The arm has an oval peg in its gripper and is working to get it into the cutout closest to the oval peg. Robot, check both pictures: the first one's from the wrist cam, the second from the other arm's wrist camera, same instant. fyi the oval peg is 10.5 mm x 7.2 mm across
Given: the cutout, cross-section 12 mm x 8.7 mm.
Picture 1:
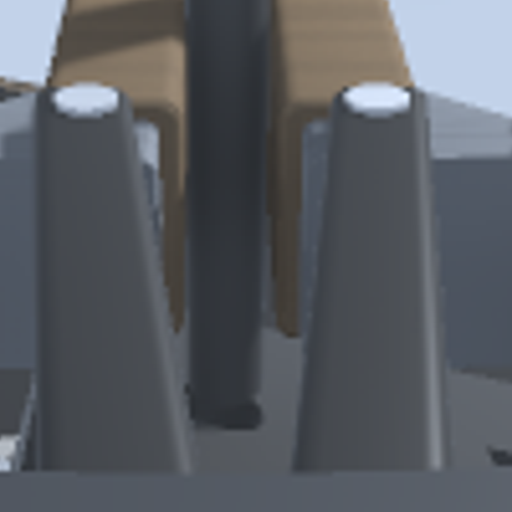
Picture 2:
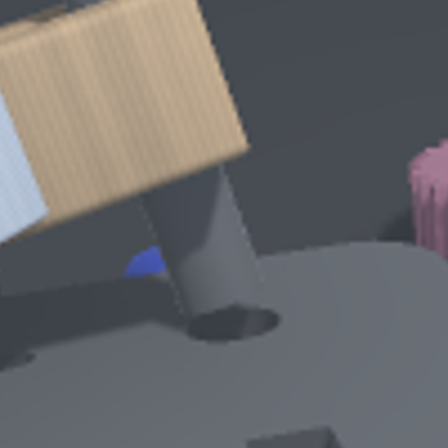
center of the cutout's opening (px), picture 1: [220, 406]
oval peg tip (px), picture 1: [225, 376]
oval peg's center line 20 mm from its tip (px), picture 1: [226, 187]
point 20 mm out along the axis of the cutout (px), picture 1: [277, 210]
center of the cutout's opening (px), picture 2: [232, 324]
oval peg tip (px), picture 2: [224, 299]
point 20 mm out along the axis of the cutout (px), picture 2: [219, 170]
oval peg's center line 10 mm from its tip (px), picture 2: [195, 222]
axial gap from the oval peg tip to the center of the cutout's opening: 3.2 mm
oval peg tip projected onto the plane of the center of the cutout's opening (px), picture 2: [226, 323]
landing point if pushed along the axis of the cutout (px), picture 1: [216, 407]
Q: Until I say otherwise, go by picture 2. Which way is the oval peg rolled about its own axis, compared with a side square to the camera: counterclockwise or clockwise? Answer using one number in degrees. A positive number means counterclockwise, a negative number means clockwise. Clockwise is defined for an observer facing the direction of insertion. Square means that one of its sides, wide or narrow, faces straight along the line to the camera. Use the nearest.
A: +4.9
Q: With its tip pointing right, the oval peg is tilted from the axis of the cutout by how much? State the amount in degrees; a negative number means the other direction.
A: +15.3
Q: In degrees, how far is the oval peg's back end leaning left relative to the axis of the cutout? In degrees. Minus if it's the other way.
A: +15.3
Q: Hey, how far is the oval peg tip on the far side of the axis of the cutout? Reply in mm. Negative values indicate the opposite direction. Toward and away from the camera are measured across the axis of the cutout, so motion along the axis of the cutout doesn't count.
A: +0.3
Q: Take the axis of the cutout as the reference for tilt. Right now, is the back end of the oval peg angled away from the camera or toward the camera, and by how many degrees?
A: Away from the camera, 13.1 degrees
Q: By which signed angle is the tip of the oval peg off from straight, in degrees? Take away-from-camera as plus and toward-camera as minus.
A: -13.1°
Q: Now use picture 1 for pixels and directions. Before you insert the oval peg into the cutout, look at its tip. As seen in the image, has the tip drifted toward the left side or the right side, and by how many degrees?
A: The right side, 13.3 degrees
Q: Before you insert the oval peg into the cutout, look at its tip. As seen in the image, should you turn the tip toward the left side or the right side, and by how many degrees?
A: The left side, 13.3 degrees
